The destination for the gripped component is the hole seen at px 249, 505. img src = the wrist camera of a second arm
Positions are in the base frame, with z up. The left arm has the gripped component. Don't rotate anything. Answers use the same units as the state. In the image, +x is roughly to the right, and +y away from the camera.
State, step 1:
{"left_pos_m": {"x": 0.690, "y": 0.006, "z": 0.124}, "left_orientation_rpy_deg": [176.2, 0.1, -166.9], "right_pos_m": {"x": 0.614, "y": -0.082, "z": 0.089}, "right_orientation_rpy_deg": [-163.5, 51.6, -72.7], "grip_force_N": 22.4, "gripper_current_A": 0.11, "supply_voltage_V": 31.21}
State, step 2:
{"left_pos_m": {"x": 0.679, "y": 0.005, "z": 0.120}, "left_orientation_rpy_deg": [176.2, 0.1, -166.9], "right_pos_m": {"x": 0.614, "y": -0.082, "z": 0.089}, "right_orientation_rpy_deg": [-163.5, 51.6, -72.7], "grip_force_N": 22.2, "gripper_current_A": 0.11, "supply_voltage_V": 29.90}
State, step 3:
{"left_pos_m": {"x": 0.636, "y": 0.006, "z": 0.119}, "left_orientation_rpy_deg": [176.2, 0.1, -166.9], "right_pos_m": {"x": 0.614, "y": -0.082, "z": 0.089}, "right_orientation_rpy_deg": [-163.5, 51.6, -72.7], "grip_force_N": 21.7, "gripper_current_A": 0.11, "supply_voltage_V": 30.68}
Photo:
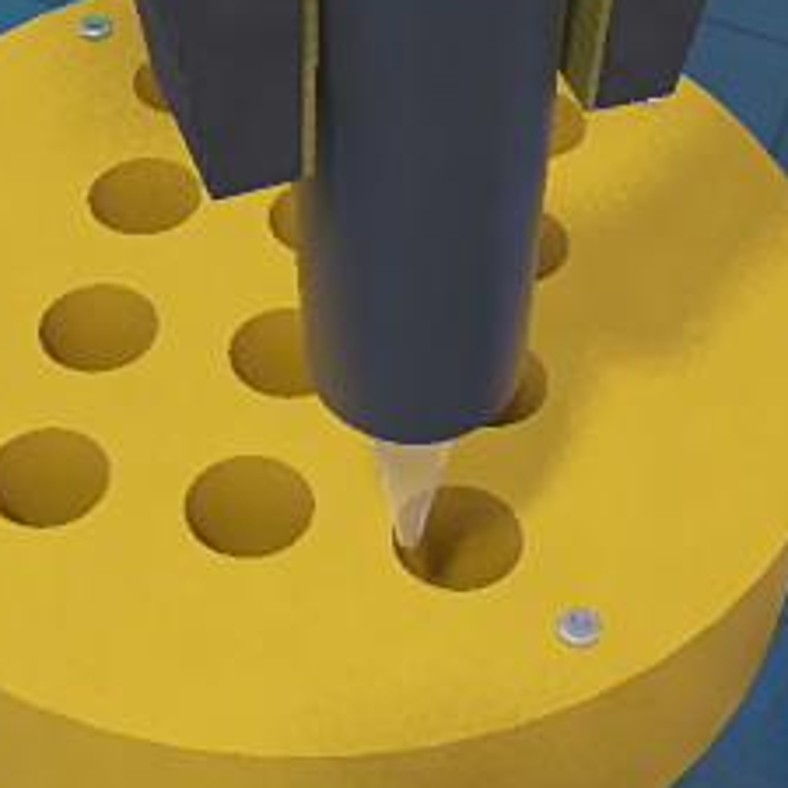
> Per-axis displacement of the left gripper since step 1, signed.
{"x": -0.054, "y": 0.000, "z": -0.005}

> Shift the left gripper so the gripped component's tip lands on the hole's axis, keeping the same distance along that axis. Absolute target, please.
{"x": 0.620, "y": 0.019, "z": 0.119}
